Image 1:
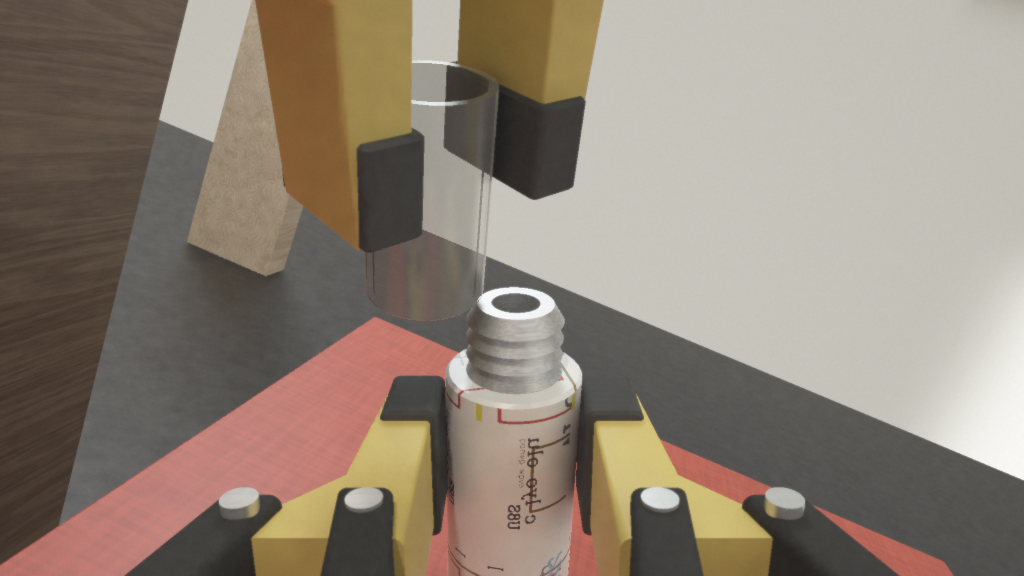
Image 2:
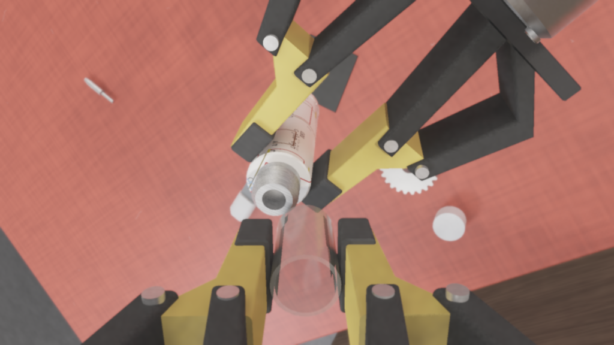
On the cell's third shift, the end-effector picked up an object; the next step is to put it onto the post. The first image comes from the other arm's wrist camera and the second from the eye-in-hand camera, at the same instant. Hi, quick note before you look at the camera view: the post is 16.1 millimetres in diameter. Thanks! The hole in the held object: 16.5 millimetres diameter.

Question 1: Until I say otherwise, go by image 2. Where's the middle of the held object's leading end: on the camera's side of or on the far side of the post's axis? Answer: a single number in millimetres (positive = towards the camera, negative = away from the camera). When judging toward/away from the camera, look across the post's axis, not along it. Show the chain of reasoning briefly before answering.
Image 2: leading end at (305, 230), post at (273, 199)
Image 1: leading end at (424, 287), post at (515, 302)
Let g be the gap along the axis, d the offset away from image 2's camera, and s the offset to the right in image 2
s ≈ 12.0 mm
In image 2 it looks 7.5 mm out along the axis: 0.54 g + 0.84 d - 0.06 s = 7.5
In image 1 it looks 2.1 mm out along the axis: 0.91 g + 0.35 d - 0.22 s = 2.1
Solving: g = 1.9 mm, d = 8.6 mm
So: -8.6
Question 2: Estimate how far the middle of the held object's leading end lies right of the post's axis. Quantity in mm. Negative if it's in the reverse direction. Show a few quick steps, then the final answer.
Leading end at (305, 230), post at (273, 199)
Gap along the axis ≈ 1.9 mm
Pushed straight on, it lands at (305, 227)
Its miss has a component of 35.7 px right
Scale that way ≈ 2.97 px/mm
Offset = 35.7 / 2.97 = 12.0 mm
So: 12.0
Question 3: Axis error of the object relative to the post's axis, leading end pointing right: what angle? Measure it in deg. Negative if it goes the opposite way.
-2
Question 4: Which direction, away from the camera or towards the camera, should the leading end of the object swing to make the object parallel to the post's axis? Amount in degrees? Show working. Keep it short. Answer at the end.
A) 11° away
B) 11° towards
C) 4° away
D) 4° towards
Leading end at (305, 230)
30 mm back along its center line: (305, 278)
If it were straight, that would be at (297, 293)
The difference has a component of 15.0 px towards the camera
At about 2.74 px/mm, that's 15.0 / 2.74 = 5.5 mm
Its rear end leans asin(5.5 / 30) = 11° that way, so its leading end points away from the camera
So: B
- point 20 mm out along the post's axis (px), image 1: (519, 182)
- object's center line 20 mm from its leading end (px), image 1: (427, 173)
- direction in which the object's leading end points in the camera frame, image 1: [-0.09, 0.83, 0.55]
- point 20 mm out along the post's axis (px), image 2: (265, 236)
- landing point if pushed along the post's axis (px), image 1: (425, 297)
